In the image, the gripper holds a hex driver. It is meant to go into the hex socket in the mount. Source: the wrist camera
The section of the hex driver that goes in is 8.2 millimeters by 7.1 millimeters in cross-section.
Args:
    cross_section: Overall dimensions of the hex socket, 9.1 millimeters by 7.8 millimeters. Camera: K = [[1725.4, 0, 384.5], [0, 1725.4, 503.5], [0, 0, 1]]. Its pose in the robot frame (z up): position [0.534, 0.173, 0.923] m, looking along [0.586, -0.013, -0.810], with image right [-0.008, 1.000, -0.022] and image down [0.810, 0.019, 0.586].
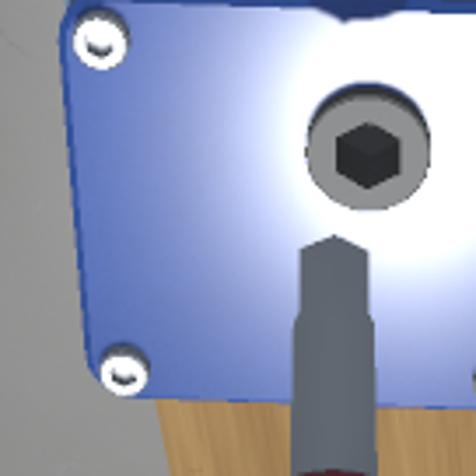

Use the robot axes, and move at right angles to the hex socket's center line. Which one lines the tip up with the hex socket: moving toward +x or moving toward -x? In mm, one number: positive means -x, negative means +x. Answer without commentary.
-3.4
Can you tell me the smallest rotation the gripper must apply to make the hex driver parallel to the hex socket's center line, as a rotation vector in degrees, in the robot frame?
[2, -14, 0]
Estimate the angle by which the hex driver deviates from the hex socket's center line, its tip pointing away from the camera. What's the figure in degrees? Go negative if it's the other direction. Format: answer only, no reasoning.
-14
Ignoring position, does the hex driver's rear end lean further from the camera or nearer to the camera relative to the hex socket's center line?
Further
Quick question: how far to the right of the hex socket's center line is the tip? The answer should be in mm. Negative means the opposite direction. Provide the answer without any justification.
-2.9
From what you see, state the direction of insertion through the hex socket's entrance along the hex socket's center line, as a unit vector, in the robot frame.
[0.00, 0.00, -1.00]
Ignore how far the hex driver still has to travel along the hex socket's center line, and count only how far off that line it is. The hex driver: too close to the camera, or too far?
Too close
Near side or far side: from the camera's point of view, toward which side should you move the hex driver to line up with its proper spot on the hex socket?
Far side
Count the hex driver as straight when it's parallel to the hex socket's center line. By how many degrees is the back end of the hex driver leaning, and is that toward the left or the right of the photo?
3°, toward the right.
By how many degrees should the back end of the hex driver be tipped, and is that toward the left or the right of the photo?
3°, toward the left.
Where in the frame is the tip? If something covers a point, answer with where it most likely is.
(333, 261)
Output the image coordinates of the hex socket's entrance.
(368, 155)
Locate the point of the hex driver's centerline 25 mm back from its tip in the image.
(333, 439)
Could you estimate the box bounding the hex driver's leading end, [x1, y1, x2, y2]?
[304, 237, 363, 284]
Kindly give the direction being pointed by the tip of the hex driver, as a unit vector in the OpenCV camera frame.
[-0.02, -0.77, 0.64]
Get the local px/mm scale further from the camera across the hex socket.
7.7
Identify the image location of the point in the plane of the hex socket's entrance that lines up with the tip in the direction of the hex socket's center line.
(346, 129)
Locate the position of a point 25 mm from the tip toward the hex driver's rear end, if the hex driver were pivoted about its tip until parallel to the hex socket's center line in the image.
(321, 388)
